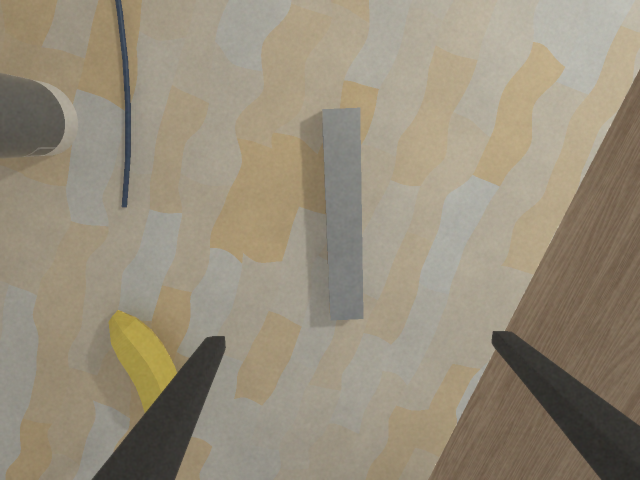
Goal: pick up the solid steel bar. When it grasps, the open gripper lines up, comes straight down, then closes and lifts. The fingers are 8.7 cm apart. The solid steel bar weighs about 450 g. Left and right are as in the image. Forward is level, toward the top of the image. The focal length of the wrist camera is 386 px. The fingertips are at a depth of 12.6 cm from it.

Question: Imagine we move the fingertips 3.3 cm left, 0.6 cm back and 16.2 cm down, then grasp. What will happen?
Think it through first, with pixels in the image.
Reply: Open fingertips: (228, 238) and (347, 236)
Their height above the table: 1.0 cm
Way in: a finger hits the solid steel bar at (353, 240).
Answer: A finger hits the solid steel bar on the way in.
